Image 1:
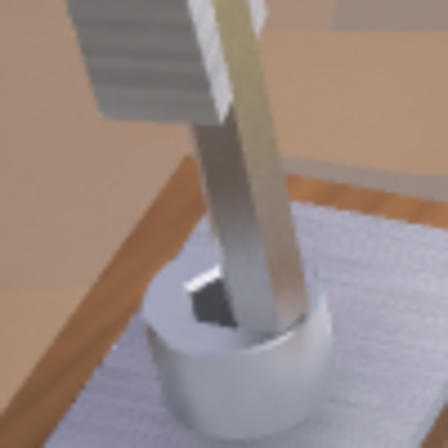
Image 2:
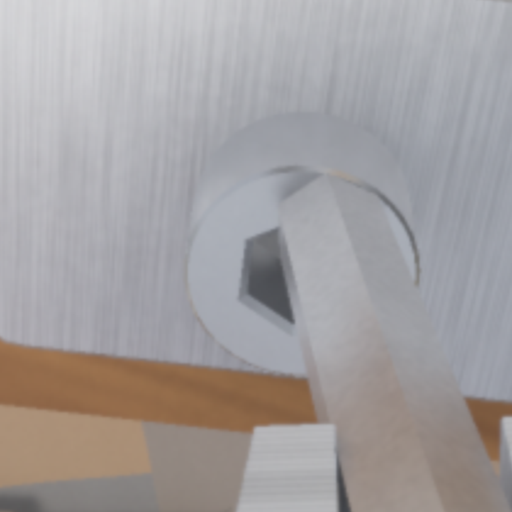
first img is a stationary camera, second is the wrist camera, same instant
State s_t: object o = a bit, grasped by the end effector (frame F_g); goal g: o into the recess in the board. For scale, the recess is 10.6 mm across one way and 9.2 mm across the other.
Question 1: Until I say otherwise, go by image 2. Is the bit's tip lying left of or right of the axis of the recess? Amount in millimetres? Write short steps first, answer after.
Tip at (327, 224), recess at (301, 277)
Gap along the axis ≈ 0.6 mm
Pushed straight in, it lands at (327, 221)
Its miss has a component of 27.1 px right
Scale that way ≈ 11.5 px/mm
Offset = 27.1 / 11.5 = 2.4 mm
Answer: Right, 2.4 mm
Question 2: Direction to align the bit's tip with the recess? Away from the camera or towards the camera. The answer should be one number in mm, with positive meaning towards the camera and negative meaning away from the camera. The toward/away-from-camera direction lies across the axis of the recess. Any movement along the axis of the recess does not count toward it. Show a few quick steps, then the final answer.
Image 2: tip at (327, 224), recess at (301, 277)
Image 1: tip at (269, 307), recess at (231, 295)
Let g be the gap along the axis, d the offset away from image 2's camera, and s the offset to the right in image 2
s ≈ 2.4 mm
In image 2 it looks -4.5 mm out along the axis: 0.47 g + 0.88 d - 0.02 s = -4.5
In image 1 it looks -2.2 mm out along the axis: 0.78 g + 0.26 d - 0.57 s = -2.2
Solving: g = 0.8 mm, d = -5.5 mm
Answer: -5.5
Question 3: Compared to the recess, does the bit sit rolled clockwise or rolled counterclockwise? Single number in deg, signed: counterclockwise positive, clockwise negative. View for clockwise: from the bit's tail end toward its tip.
11
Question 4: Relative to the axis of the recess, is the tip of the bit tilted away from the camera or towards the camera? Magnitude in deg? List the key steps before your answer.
Tip at (327, 224)
30 mm back along its center line: (383, 399)
If it were straight, that would be at (335, 420)
The difference has a component of 18.7 px towards the camera
At about 12.58 px/mm, that's 18.7 / 12.58 = 1.5 mm
Its tail end leans asin(1.5 / 30) = 3° that way, so its tip points away from the camera
Answer: Away, 3°
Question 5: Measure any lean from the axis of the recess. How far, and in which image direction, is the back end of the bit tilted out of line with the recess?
6° to the right
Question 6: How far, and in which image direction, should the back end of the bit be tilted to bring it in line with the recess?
6° to the left
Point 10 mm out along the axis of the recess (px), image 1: (215, 227)
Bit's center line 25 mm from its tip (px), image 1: (235, 150)
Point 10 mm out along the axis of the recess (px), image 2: (301, 334)
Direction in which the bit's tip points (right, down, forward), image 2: [-0.08, -0.50, 0.86]
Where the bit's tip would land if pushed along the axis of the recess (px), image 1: (270, 312)
